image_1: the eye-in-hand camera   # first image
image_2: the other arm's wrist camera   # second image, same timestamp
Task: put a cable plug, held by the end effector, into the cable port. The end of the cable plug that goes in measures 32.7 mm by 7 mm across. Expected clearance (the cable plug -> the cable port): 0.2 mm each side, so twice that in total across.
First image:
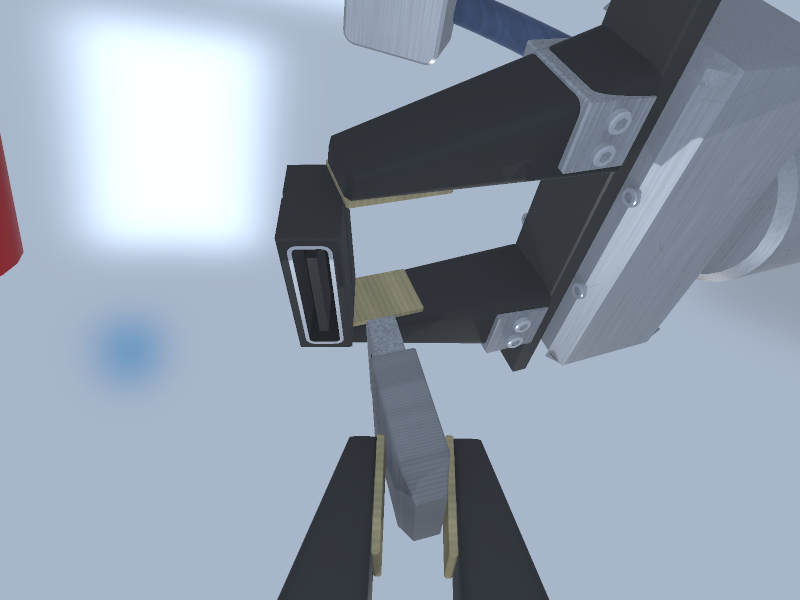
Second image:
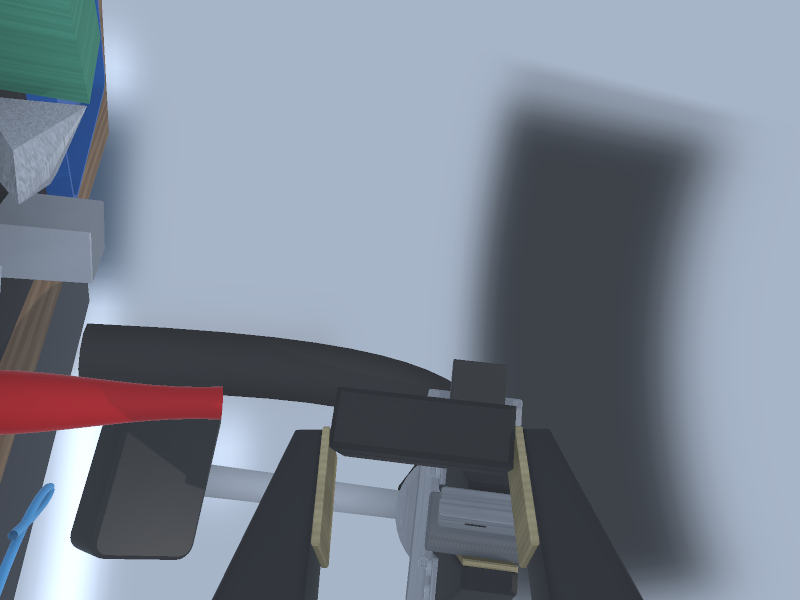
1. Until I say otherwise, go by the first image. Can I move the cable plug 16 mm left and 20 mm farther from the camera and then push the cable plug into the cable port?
Not yet. That move goes the wrong way. Tilt the cable plug's rear end 14 degrees left, pivoting on its leading end. Shift the cable plug 16 mm left and 20 mm closer to the camera. Then guide it straight in.

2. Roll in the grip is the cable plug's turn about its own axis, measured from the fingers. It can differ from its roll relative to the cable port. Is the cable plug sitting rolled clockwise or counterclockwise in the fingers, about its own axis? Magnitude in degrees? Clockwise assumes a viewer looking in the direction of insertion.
0 degrees
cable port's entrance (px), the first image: (318, 300)
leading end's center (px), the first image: (381, 356)
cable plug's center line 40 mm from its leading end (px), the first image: (426, 512)
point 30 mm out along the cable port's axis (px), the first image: (305, 424)
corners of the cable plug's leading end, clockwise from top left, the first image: (365, 320), (395, 313), (395, 385), (370, 391)
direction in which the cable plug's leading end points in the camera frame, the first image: [-0.25, -0.76, 0.60]
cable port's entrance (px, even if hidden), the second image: (424, 439)
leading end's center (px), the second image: (508, 508)
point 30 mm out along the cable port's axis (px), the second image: (426, 450)
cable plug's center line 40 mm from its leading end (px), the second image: (489, 543)
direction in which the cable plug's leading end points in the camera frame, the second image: [-0.02, -0.56, -0.83]
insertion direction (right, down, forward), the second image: [-0.06, -0.35, -0.94]
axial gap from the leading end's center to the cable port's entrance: 1 mm
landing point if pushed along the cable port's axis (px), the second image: (509, 508)
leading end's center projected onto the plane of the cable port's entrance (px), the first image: (381, 352)
